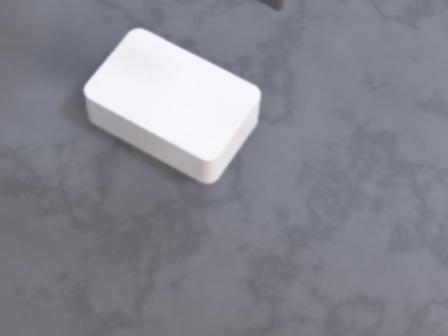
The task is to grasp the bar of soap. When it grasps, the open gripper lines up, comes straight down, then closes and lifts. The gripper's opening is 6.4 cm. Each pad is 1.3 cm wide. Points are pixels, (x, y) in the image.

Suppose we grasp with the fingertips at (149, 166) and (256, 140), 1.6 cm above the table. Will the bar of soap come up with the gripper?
No.
